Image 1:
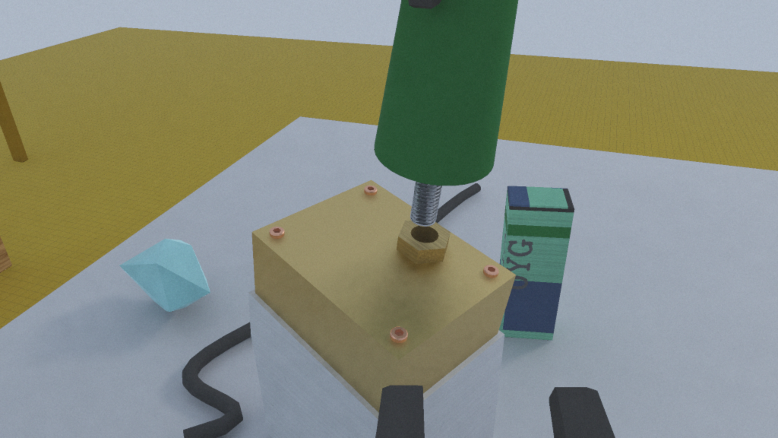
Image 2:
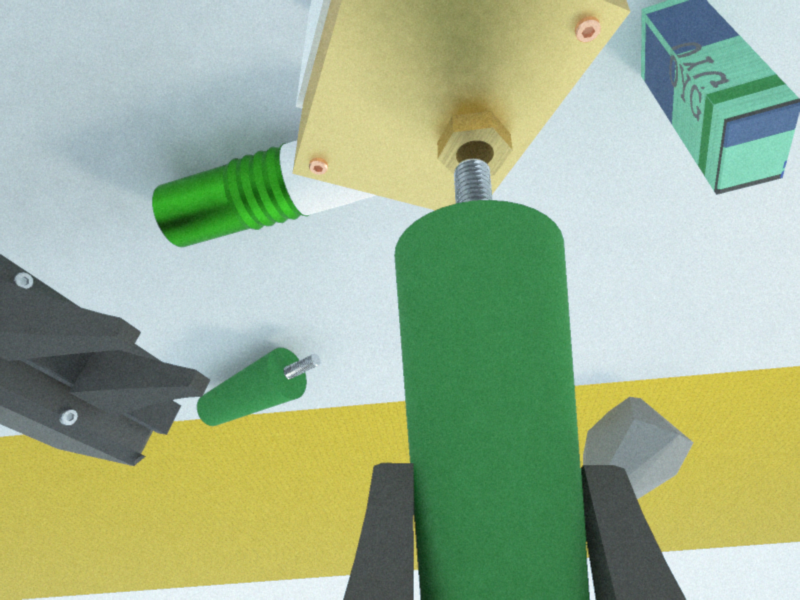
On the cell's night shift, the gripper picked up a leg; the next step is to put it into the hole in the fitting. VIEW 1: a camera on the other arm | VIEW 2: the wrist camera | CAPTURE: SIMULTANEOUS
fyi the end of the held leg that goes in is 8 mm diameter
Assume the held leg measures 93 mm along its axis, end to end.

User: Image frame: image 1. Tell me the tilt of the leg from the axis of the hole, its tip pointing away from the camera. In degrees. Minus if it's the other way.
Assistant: 0

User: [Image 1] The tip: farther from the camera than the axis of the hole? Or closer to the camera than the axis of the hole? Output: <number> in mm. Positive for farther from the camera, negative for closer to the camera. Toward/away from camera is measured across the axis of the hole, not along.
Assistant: -1

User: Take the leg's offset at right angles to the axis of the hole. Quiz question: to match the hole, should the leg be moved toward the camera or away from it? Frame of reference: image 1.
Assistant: Away from it

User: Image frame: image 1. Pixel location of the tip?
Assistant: [422, 219]

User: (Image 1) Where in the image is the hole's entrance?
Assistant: [424, 234]

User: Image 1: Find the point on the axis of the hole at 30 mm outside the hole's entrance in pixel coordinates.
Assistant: [439, 148]

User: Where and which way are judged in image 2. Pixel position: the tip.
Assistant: [471, 170]

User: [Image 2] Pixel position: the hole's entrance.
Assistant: [474, 154]

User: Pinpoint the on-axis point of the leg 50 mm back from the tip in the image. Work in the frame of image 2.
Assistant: [487, 382]

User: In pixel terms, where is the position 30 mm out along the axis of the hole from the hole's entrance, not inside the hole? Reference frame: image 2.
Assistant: [483, 263]

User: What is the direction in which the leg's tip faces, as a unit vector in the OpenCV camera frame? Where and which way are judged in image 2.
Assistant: [0.01, -0.85, 0.52]

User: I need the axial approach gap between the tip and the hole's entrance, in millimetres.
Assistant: 6 mm

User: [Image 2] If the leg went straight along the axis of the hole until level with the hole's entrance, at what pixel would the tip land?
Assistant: [470, 151]

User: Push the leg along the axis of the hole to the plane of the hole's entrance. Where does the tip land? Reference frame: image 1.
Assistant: [420, 234]

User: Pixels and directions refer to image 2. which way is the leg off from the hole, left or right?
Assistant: left
